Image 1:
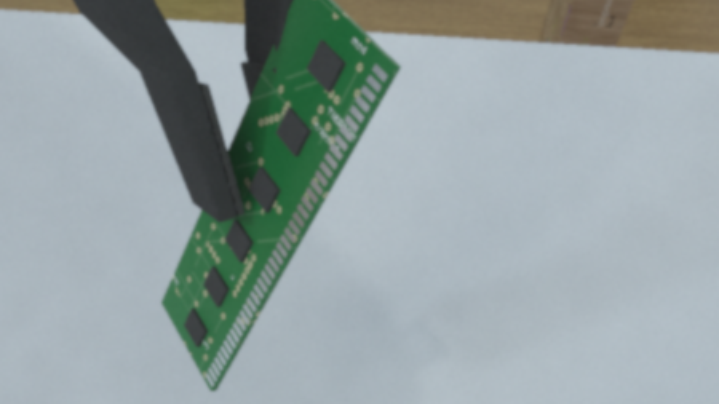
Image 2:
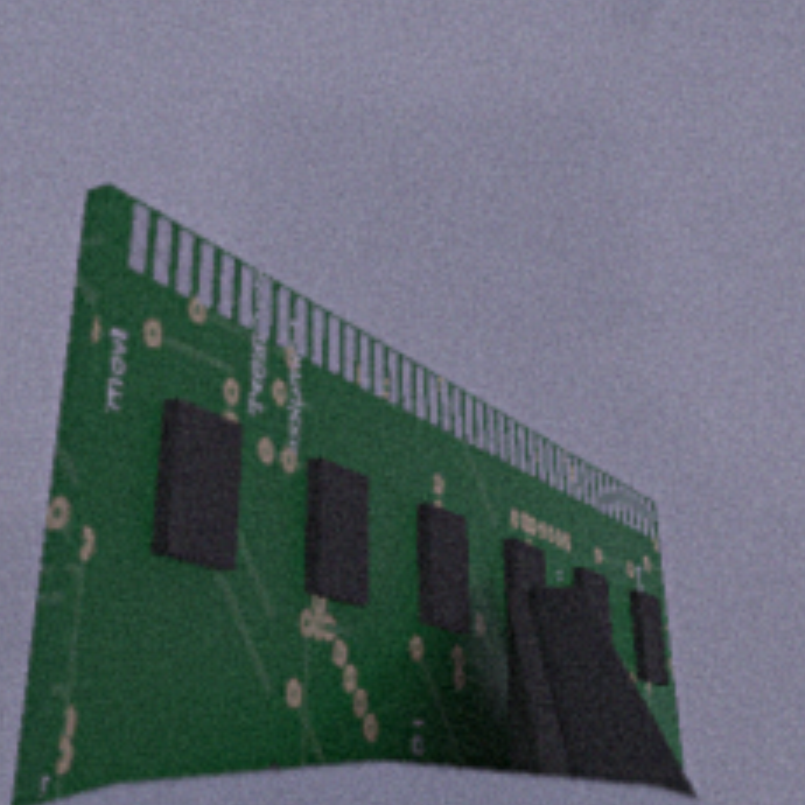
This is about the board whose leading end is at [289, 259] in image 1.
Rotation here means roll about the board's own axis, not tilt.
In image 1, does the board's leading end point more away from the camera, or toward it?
toward
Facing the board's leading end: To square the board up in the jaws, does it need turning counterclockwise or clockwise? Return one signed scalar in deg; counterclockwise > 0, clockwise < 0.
27
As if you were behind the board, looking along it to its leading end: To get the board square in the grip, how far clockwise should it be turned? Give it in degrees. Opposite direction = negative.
27
